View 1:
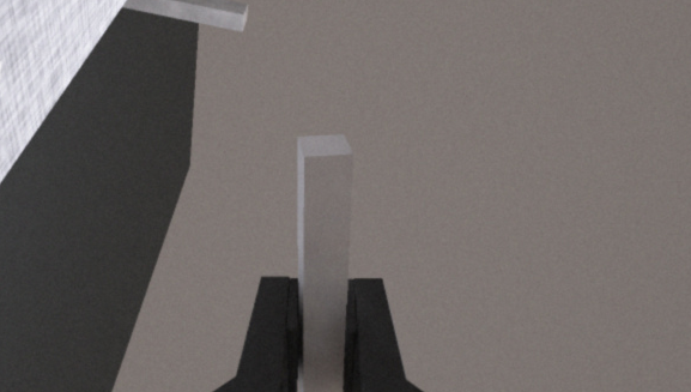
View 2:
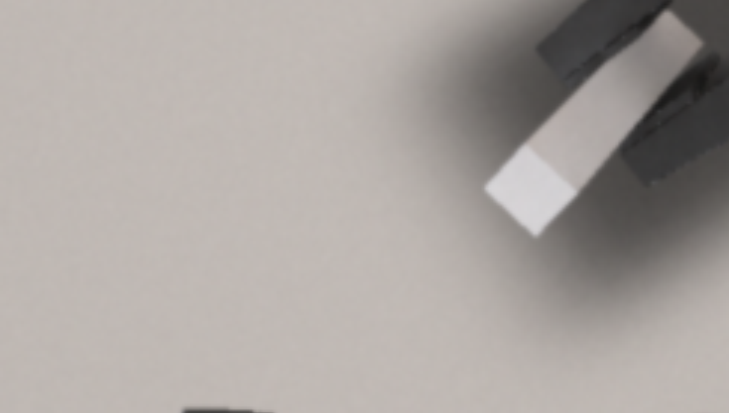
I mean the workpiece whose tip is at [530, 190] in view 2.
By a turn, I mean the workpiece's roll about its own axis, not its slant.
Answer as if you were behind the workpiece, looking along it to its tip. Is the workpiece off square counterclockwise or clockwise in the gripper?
clockwise
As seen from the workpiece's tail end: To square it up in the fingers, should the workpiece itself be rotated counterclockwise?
yes
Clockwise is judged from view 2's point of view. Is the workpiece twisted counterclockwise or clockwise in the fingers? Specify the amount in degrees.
9.8 deg counterclockwise
